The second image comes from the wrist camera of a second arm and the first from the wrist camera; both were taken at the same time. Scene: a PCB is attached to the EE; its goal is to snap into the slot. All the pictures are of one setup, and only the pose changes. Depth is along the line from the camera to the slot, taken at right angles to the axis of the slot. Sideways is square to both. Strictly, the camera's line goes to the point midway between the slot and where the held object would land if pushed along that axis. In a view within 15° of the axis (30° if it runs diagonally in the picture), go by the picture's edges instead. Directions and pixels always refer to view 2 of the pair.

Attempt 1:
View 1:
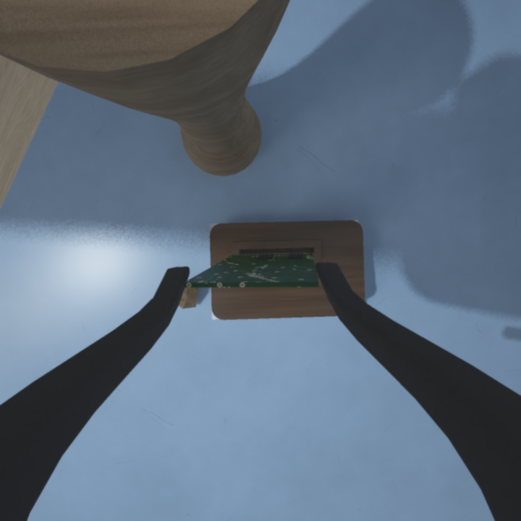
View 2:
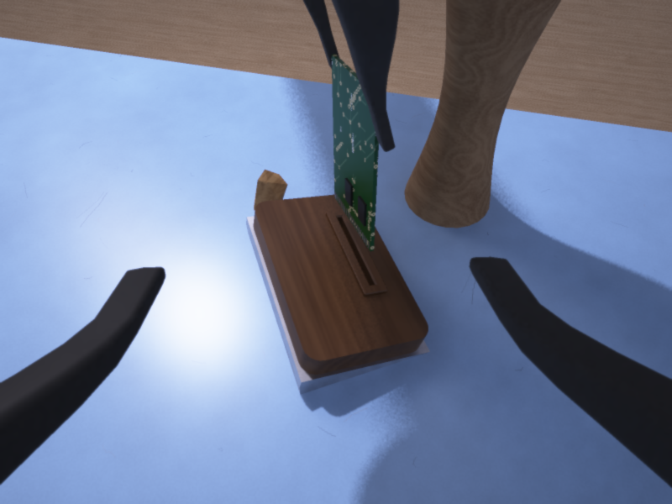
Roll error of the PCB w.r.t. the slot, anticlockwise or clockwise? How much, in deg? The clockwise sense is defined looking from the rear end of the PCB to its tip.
0 deg
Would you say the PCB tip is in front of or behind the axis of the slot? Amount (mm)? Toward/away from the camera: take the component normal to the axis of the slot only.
Behind, 1.6 mm

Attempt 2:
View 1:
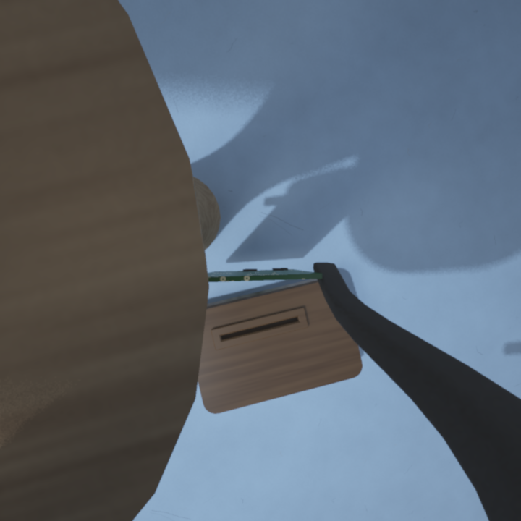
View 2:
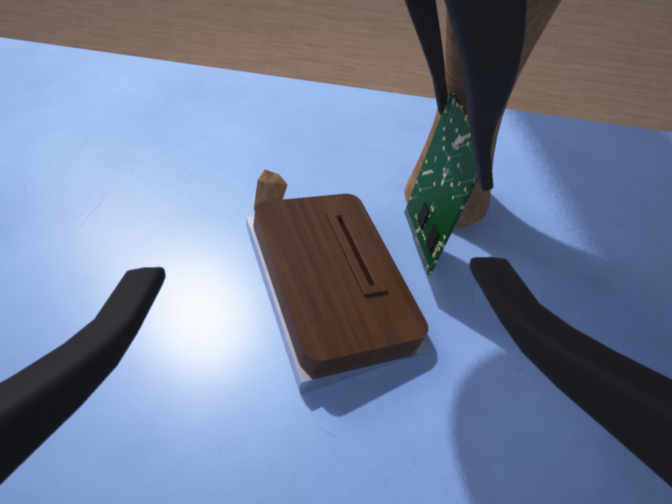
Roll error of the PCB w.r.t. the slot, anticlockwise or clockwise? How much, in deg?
Clockwise, 11 deg
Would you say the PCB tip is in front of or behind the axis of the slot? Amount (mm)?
Behind, 16.8 mm

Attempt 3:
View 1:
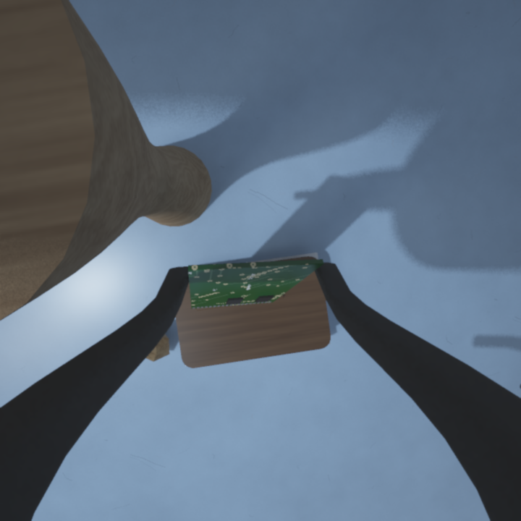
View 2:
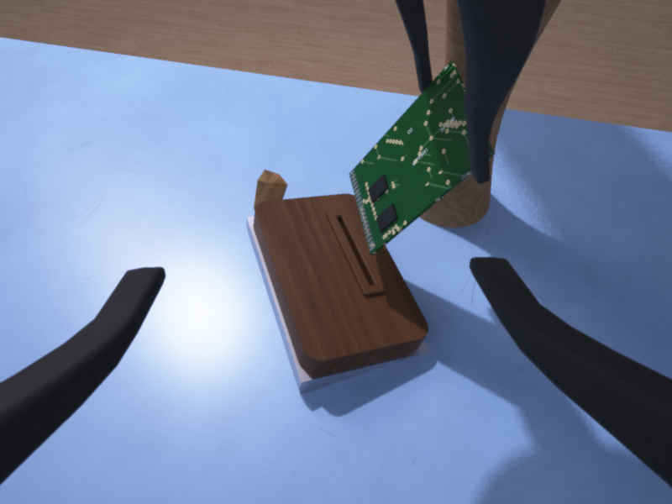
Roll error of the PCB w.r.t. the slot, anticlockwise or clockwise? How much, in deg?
Clockwise, 4 deg
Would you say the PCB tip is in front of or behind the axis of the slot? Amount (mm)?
Behind, 0.8 mm

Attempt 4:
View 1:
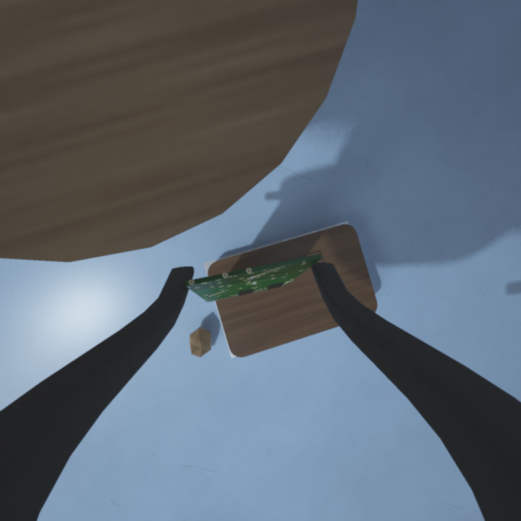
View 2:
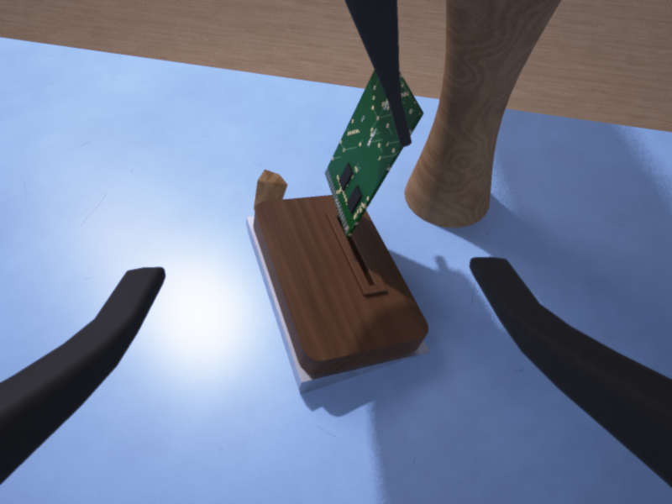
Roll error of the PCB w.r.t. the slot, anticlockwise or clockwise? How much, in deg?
Clockwise, 5 deg
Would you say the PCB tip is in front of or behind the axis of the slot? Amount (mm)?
Behind, 14.9 mm
